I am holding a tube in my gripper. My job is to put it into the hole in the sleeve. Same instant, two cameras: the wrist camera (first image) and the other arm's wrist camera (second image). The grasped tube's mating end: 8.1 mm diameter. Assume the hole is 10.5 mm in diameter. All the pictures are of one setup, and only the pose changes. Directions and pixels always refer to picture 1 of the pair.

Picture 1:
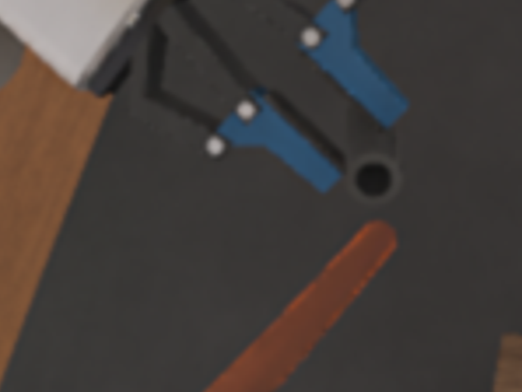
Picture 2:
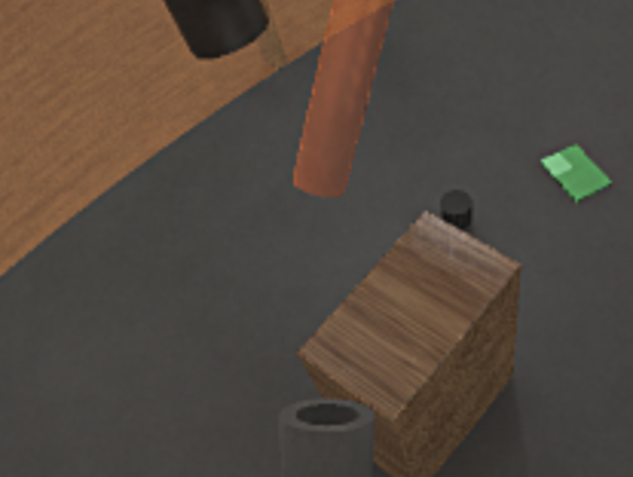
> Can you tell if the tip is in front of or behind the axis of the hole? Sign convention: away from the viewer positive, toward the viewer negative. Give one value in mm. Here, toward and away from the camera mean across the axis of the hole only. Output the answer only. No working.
-1.2

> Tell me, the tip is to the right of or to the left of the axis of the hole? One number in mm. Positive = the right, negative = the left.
0.7
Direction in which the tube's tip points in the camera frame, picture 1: [0.57, -0.41, 0.71]

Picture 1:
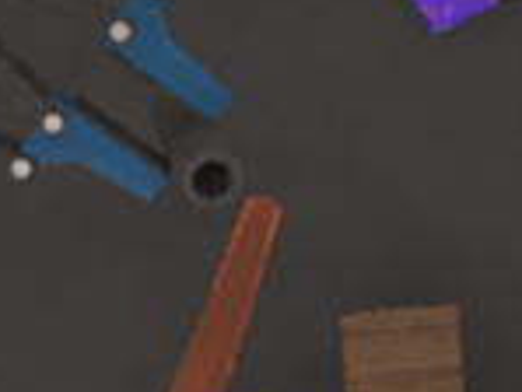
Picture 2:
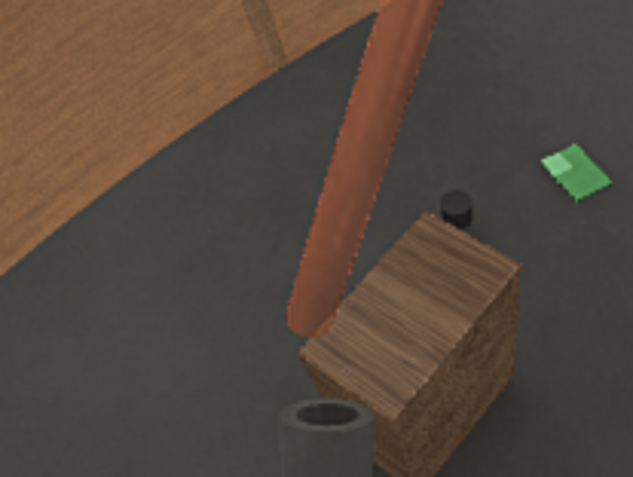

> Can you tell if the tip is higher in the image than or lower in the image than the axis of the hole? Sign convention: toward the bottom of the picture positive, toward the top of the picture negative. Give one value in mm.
2.8

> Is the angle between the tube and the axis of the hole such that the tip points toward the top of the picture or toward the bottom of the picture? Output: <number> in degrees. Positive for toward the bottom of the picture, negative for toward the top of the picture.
-1

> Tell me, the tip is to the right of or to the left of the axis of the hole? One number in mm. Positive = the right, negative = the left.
9.3
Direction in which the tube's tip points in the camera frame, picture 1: [0.28, -0.49, 0.83]

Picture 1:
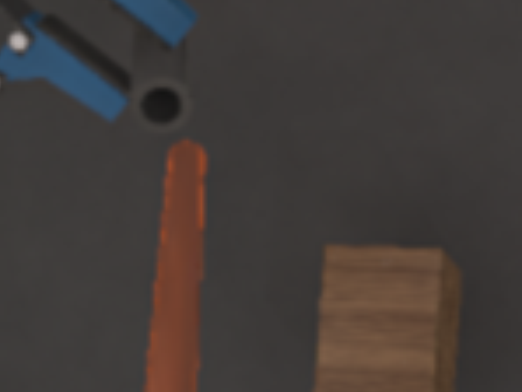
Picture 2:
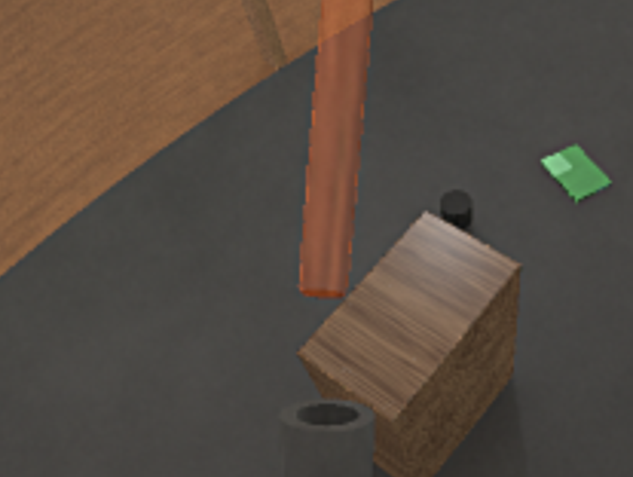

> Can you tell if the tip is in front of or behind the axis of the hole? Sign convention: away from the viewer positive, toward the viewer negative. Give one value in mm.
3.7

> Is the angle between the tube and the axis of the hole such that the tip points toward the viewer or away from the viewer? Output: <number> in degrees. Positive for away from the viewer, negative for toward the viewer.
-2

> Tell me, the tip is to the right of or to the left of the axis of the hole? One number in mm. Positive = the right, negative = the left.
5.4
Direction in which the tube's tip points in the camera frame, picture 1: [0.08, -0.64, 0.76]

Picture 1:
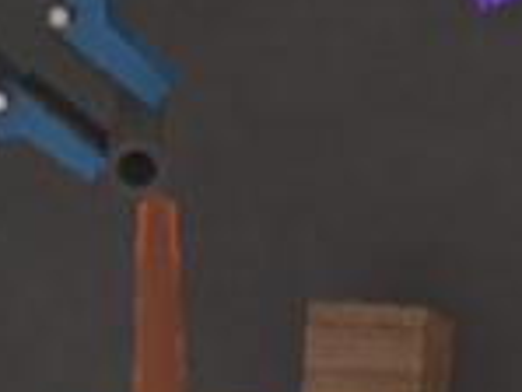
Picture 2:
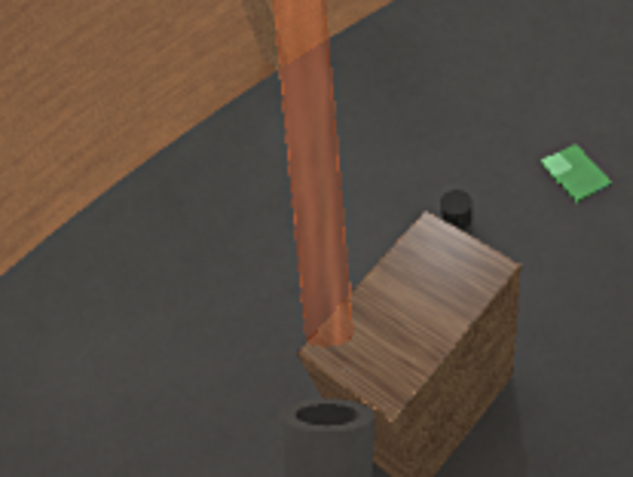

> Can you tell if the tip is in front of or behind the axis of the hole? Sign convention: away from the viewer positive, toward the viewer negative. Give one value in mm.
4.2

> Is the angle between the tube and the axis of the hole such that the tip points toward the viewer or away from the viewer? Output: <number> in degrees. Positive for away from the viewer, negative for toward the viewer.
5

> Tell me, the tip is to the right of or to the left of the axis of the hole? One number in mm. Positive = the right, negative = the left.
5.3
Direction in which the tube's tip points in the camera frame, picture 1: [0.00, -0.50, 0.86]

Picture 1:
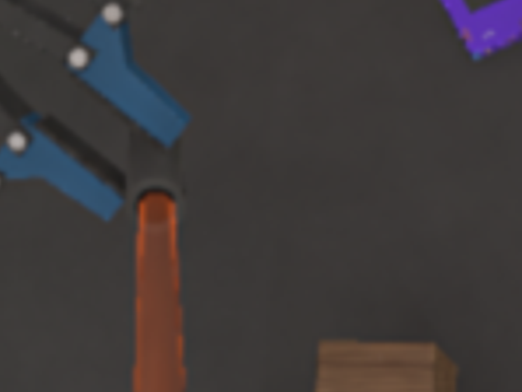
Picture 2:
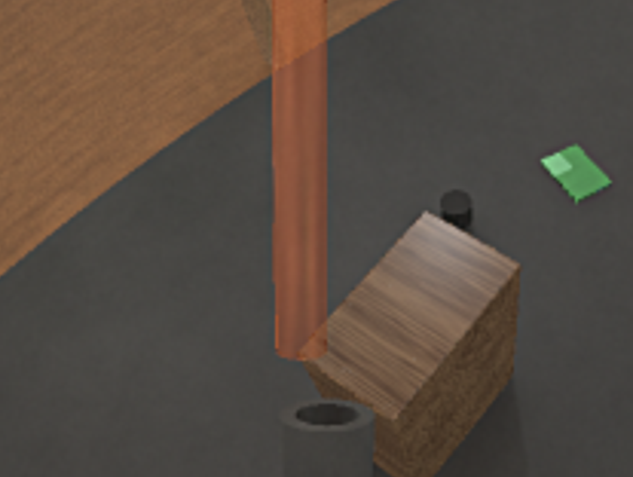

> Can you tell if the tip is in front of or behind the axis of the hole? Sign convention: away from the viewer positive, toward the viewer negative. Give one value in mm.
-4.8

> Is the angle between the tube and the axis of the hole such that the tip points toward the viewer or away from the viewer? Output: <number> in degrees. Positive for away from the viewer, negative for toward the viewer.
0

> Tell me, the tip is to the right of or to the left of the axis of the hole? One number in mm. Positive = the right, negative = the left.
0.3
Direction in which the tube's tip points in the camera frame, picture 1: [0.00, -0.50, 0.86]

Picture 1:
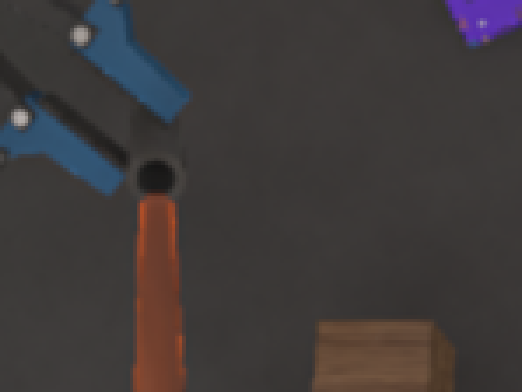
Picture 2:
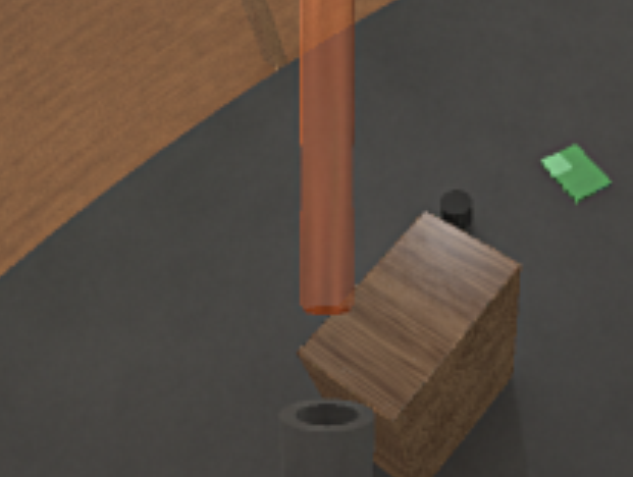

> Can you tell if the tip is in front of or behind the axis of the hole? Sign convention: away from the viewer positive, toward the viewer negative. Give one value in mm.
0.0

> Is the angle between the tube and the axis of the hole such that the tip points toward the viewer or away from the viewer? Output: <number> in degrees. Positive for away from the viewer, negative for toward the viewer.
0

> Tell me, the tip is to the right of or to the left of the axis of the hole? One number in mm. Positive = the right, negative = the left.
0.0
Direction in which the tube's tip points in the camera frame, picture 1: [0.00, -0.50, 0.86]
